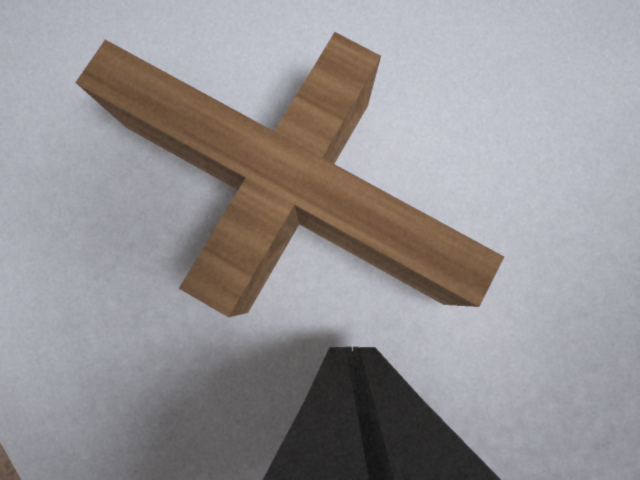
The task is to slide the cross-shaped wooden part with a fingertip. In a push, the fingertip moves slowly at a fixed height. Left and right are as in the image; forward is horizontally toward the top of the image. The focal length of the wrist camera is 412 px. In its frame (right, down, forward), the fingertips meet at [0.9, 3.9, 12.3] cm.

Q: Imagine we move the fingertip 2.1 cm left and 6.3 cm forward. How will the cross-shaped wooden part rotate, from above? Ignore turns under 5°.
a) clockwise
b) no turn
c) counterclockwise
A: b
